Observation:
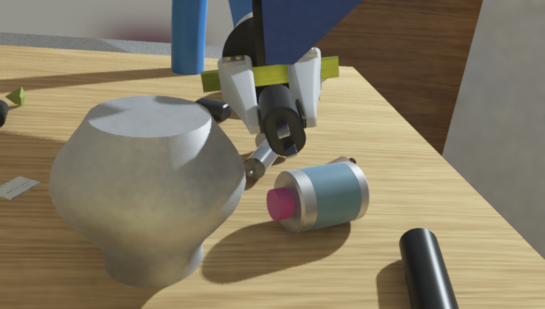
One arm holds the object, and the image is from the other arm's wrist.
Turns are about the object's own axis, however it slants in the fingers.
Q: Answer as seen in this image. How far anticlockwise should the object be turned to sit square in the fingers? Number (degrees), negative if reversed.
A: -13.8
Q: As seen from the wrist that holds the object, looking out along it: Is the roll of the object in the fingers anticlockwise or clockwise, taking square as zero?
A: clockwise
